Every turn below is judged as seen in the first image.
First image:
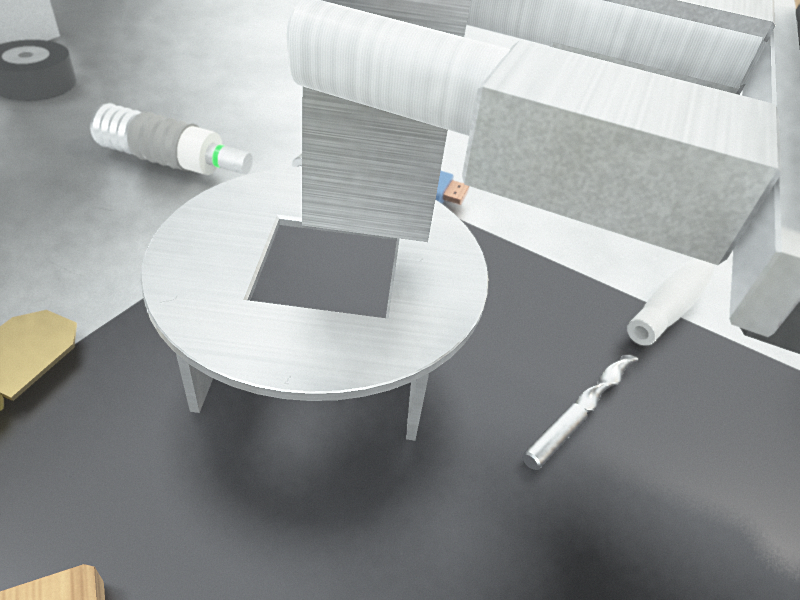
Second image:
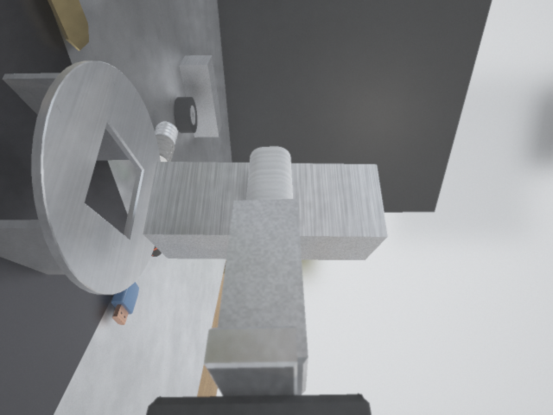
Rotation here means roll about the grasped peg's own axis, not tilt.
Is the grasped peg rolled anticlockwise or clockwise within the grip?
anticlockwise
